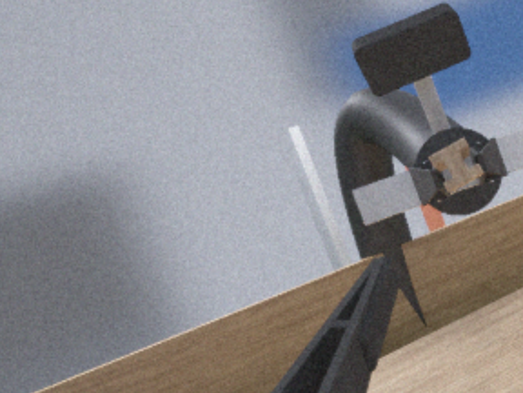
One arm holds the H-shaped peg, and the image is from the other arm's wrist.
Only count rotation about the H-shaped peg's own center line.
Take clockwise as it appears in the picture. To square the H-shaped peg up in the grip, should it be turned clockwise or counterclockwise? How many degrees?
9.0° clockwise
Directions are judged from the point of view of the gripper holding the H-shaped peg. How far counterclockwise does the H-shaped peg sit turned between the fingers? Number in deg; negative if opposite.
-9.0
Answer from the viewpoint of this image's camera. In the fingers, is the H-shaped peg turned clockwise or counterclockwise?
Counterclockwise
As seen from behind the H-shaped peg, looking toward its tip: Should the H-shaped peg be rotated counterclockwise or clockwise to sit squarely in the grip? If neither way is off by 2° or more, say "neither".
Counterclockwise
